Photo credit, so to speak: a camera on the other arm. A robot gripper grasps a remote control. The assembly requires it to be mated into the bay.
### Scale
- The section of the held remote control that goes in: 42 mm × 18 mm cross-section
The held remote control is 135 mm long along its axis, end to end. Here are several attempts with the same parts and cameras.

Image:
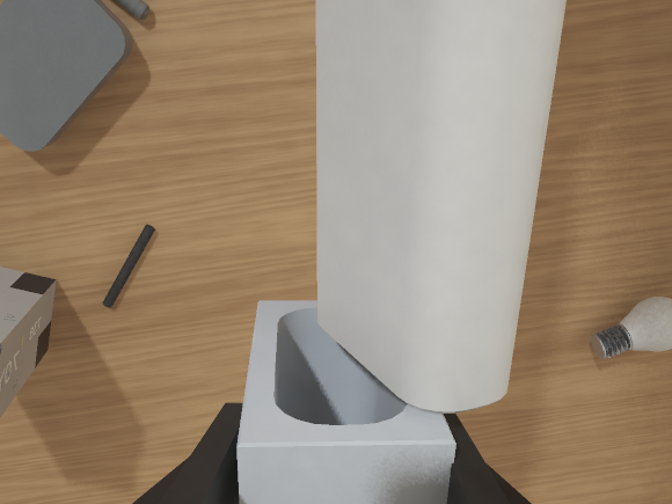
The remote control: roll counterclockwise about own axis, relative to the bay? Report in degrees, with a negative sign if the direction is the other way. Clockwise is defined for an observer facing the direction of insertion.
21.5

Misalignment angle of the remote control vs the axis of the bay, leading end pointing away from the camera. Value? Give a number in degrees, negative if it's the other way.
0.7

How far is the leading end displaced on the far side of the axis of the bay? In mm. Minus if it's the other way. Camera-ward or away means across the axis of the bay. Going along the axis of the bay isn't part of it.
2

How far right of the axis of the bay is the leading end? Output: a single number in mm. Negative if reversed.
11

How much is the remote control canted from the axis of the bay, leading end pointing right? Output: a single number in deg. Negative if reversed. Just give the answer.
1.0

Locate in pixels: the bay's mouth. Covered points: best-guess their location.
(335, 354)

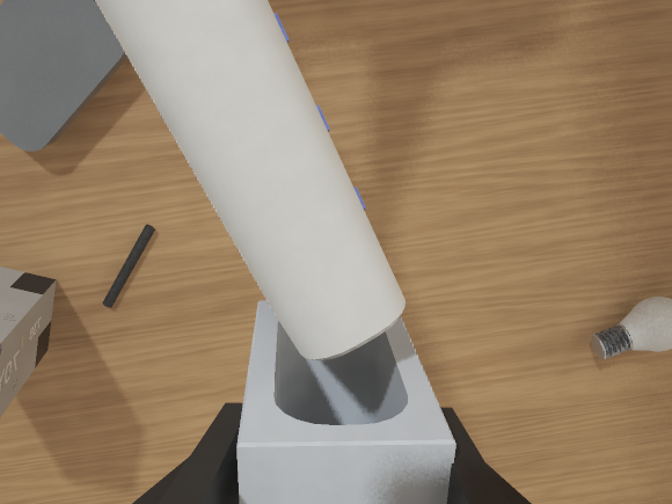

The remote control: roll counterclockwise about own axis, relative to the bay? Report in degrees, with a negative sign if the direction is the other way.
12.8

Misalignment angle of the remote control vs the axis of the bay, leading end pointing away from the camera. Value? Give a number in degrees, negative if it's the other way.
1.9

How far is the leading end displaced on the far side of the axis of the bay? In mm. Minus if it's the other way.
6

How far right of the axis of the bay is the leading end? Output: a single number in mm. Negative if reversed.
-1

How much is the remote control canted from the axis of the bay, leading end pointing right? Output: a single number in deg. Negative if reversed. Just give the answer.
27.2

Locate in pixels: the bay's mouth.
(335, 354)

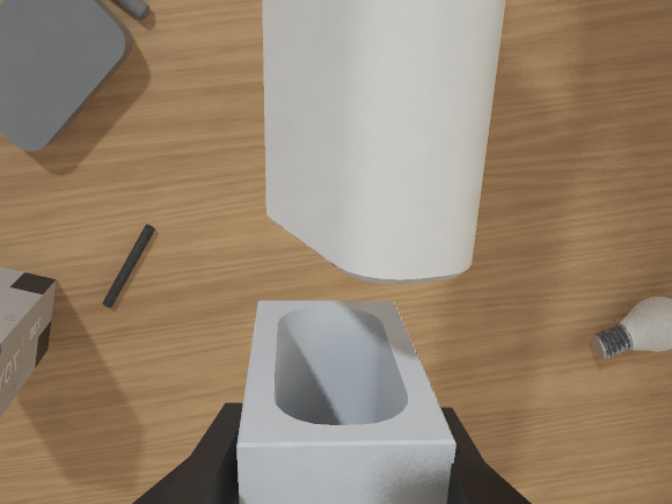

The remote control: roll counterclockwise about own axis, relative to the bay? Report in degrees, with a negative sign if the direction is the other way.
19.7

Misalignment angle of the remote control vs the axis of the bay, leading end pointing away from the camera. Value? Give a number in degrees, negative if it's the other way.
0.1

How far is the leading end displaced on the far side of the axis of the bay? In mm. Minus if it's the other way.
-5

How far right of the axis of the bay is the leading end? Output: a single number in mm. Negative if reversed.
3

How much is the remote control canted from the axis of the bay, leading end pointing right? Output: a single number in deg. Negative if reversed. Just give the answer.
-0.1

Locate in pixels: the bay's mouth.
(335, 354)

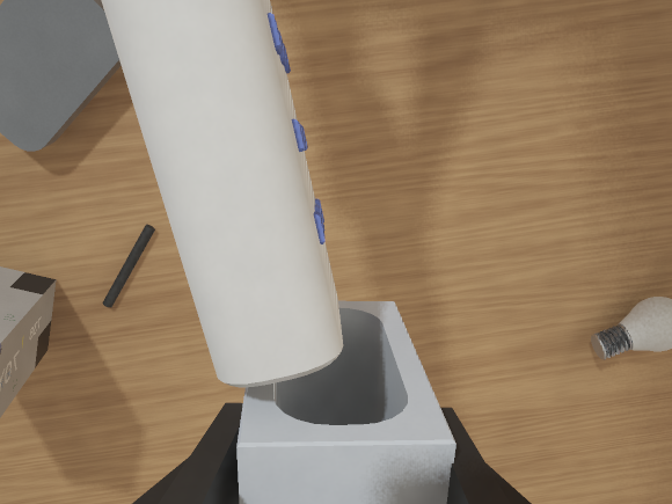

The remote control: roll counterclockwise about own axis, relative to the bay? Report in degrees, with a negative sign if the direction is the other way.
-1.7

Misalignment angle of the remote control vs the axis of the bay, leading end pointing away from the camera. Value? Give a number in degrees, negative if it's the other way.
-6.6

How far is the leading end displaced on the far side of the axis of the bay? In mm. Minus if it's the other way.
-2

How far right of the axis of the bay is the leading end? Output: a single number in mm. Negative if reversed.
-8

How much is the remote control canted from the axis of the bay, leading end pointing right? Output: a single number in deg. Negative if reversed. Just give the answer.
13.9

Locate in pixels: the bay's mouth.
(335, 354)

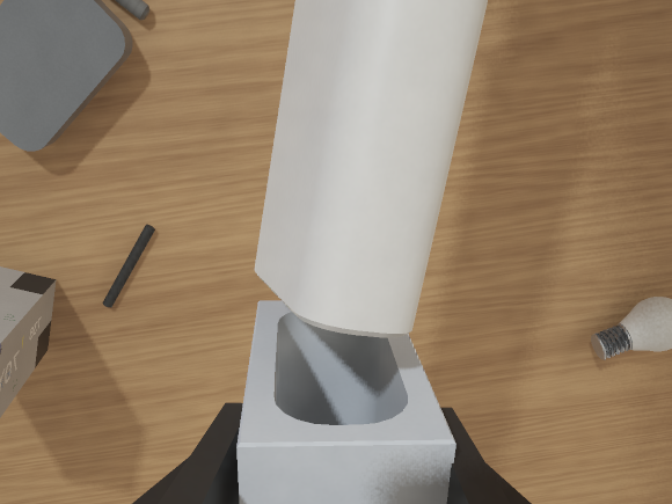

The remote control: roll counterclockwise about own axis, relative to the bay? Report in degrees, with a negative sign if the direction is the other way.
13.9

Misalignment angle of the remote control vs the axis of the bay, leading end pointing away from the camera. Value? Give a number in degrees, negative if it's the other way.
-9.3

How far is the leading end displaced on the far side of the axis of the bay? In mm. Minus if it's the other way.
2

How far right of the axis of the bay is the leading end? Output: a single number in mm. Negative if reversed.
-2

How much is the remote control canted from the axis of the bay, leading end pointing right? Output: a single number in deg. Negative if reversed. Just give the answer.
-9.1

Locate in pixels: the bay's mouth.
(335, 354)

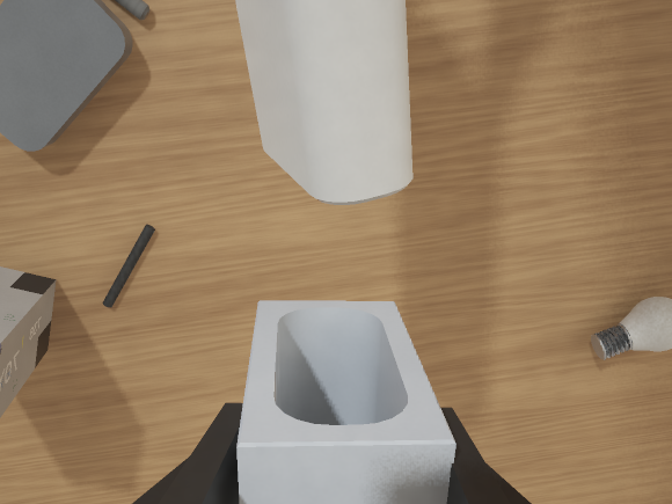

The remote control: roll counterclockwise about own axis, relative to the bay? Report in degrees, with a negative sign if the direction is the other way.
17.4

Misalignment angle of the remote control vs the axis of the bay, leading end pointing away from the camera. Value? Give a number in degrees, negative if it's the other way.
11.4

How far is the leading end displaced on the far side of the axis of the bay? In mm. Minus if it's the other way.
24

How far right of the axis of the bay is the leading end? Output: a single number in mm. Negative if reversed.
-2

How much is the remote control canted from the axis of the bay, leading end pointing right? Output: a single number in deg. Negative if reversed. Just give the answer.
8.2

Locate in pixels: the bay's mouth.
(335, 354)

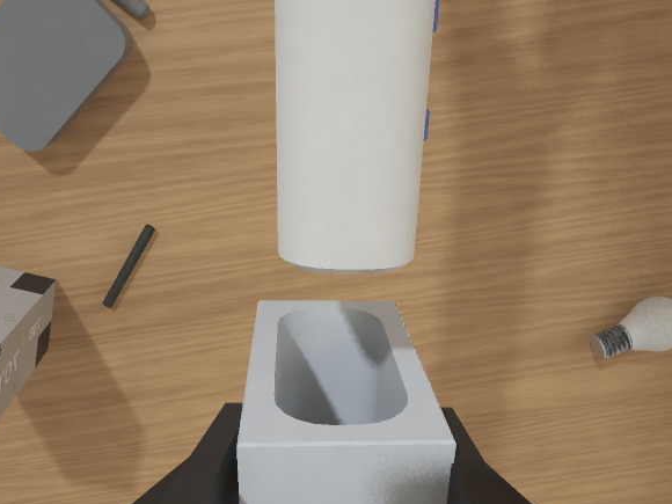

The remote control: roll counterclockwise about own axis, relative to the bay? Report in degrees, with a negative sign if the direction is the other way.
0.0

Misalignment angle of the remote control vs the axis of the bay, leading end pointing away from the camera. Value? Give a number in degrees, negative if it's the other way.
0.0

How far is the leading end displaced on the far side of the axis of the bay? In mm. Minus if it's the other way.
0

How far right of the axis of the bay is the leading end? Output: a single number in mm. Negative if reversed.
0

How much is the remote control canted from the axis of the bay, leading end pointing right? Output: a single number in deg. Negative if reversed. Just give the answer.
0.0

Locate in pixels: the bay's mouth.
(335, 354)

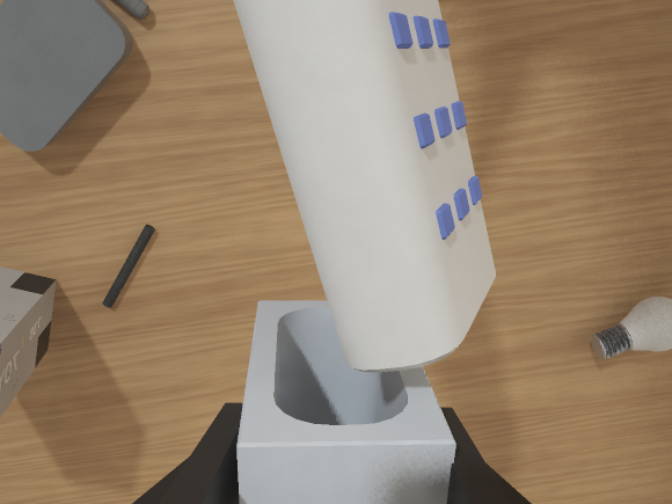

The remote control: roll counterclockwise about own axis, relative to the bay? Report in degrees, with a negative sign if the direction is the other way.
-26.5

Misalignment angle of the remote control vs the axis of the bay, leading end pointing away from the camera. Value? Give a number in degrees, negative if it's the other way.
-3.5

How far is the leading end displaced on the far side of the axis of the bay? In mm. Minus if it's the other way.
3

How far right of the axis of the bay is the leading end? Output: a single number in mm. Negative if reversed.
15

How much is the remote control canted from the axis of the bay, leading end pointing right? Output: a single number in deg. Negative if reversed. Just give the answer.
18.6

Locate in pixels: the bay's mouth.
(335, 354)
